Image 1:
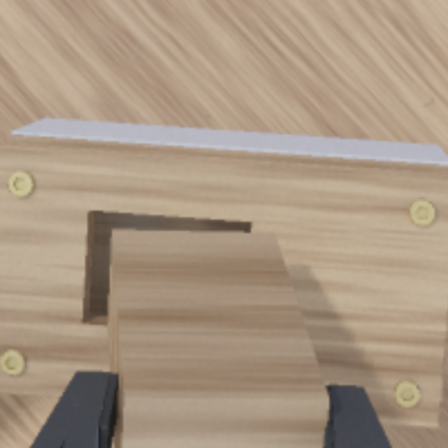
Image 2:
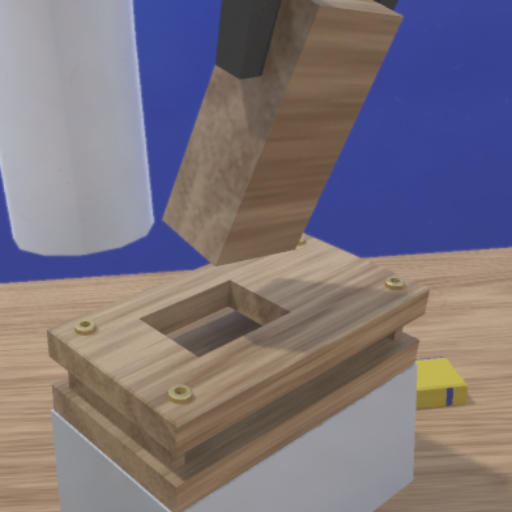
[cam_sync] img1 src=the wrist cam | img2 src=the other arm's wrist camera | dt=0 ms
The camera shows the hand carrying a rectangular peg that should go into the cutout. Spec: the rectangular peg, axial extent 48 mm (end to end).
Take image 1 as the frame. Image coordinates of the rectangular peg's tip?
(190, 281)
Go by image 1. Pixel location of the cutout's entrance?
(166, 273)
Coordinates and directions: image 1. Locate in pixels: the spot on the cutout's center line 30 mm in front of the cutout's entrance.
(143, 312)
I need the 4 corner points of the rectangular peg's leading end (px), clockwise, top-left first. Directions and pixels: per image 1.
(111, 229), (275, 233), (266, 332), (107, 330)
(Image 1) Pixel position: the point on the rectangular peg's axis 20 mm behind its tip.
(202, 346)
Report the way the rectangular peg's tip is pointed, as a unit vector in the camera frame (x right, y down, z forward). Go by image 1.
[-0.09, -0.38, 0.92]
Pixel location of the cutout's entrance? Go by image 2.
(215, 315)
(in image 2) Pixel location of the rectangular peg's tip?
(230, 235)
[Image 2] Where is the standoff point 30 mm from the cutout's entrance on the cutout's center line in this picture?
(221, 175)
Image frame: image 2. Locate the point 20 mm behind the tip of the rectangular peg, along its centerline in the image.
(267, 144)
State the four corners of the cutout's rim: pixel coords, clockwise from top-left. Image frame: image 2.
(138, 318), (229, 279), (291, 312), (198, 357)
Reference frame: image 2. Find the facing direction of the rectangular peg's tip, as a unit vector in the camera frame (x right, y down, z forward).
[-0.31, 0.78, 0.55]
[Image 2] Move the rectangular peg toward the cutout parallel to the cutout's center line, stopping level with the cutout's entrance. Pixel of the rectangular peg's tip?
(227, 303)
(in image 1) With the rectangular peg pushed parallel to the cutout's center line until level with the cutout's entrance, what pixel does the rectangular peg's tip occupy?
(199, 263)
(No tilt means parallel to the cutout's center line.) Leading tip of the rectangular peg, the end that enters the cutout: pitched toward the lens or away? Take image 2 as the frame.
Away
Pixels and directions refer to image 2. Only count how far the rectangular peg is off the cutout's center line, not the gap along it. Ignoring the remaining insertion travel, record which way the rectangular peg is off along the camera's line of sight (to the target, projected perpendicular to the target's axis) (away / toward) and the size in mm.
Away, 4.9 mm
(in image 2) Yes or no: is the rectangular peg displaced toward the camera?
No
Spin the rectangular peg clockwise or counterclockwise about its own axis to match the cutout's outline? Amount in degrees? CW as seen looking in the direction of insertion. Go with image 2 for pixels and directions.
0.3 deg clockwise
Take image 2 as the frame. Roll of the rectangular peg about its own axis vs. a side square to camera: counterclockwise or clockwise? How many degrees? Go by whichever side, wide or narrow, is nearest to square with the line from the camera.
35.9 deg clockwise
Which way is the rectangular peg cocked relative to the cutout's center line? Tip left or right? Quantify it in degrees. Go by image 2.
17.2 deg left
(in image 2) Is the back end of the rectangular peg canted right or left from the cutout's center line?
right
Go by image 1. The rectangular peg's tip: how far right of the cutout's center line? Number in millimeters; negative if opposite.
5.2
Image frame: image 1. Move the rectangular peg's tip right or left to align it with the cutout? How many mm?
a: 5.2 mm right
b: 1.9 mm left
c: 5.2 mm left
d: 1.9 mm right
c
